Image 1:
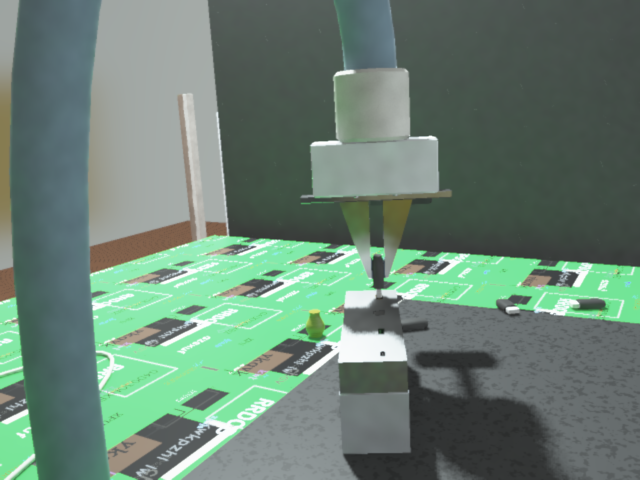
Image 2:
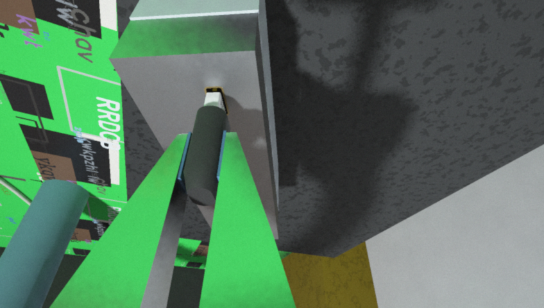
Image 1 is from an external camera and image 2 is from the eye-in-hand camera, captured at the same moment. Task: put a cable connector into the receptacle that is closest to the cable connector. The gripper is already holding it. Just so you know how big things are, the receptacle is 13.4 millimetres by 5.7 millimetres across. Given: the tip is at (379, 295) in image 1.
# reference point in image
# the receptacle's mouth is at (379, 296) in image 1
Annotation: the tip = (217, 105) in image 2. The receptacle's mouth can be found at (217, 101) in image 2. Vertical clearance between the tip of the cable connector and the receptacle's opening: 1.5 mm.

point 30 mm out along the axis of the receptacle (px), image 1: (377, 265)
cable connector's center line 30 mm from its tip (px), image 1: (377, 263)
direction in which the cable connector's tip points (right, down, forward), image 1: [0.05, 0.97, 0.22]
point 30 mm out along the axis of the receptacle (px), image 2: (206, 168)
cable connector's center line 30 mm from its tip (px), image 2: (205, 173)
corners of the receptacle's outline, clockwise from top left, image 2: (205, 88), (221, 87), (228, 114), (213, 114)
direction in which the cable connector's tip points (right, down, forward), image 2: [0.00, -0.80, 0.60]
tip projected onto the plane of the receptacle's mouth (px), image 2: (217, 102)
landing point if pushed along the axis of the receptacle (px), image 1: (379, 296)
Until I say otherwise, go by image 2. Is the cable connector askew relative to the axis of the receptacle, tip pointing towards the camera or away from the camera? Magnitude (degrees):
0°
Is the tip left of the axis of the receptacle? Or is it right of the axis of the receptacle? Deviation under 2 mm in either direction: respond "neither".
neither
